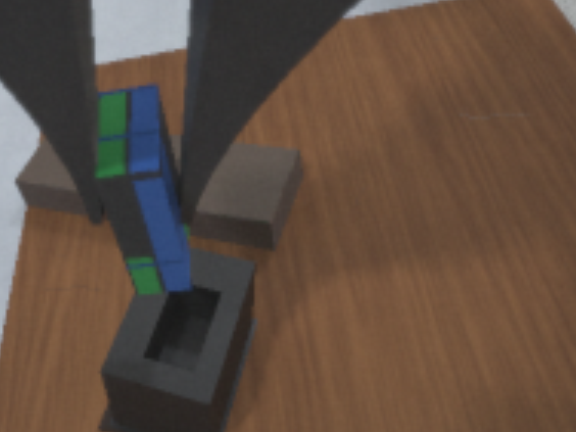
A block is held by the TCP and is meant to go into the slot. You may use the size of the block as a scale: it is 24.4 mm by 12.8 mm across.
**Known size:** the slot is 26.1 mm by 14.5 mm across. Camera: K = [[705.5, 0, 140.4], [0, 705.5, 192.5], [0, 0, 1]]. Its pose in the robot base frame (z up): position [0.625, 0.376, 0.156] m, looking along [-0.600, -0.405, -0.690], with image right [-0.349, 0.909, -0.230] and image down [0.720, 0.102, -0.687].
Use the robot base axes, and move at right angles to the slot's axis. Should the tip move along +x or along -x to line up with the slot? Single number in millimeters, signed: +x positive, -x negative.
-1

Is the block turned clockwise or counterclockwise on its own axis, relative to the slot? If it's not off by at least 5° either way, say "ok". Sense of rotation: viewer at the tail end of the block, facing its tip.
counterclockwise

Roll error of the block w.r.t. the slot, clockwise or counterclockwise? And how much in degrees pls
20.5° counterclockwise

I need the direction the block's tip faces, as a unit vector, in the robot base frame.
[-0.05, -0.06, -1.00]

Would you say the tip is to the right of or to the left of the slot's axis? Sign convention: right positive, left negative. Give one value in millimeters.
-3

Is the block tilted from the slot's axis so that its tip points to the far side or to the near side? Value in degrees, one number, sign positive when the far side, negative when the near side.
0.3

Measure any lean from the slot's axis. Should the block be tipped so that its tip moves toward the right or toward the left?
Its tip should move toward the left.

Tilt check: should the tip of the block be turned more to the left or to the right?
left

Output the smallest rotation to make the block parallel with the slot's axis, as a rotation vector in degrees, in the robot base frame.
[-5, -3, 0]

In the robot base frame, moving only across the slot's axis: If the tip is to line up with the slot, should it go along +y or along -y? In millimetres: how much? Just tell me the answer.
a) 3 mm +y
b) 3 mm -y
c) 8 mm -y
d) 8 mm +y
a

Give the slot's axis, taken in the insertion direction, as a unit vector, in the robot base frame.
[0.00, -0.15, -0.99]
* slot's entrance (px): [183, 323]
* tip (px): [162, 249]
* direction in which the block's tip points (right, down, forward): [0.20, 0.65, 0.74]
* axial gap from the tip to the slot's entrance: 34 mm
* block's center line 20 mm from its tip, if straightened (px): [156, 195]
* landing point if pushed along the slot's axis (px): [171, 324]
